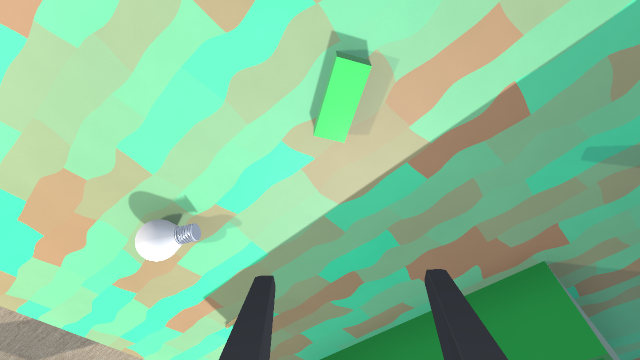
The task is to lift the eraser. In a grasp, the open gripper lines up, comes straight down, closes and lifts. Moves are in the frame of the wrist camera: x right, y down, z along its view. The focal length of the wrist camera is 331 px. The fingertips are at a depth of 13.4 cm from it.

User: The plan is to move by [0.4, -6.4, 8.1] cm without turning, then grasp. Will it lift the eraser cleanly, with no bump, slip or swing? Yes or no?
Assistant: No
